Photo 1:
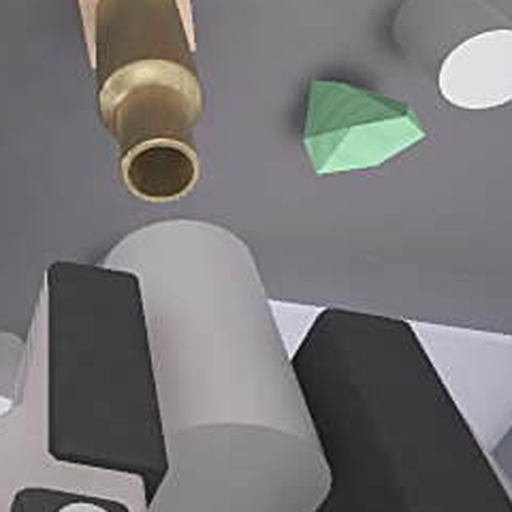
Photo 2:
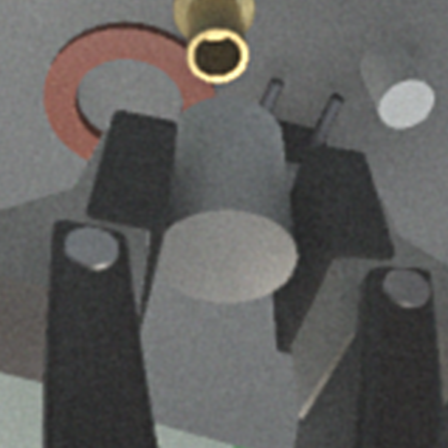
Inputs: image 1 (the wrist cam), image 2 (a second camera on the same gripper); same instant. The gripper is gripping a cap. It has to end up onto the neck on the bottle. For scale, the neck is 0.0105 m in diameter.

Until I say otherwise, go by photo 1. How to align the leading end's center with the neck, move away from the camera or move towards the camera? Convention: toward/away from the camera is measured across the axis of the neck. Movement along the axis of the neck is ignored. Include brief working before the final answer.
Photo 1: leading end at [176, 275], neck at [160, 172]
Photo 2: leading end at [226, 141], neck at [217, 56]
Let g be the gap along the axis, d the offset away from photo 1's camera, and s the offset to the right in photo 1
s ≈ -0.1 mm
In photo 1 it looks 11.2 mm out along the axis: 0.58 g + 0.81 d = 11.2
In photo 2 it looks 12.3 mm out along the axis: 0.49 g - 0.86 d + 0.11 s = 12.3
Solving: g = 21.9 mm, d = -1.8 mm
Answer: Away
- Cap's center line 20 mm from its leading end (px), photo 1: [214, 444]
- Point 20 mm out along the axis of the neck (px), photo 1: [176, 275]
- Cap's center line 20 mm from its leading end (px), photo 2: [226, 238]
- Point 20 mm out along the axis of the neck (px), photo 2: [222, 123]
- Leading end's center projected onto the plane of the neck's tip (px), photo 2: [220, 65]
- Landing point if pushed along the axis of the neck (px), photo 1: [158, 161]
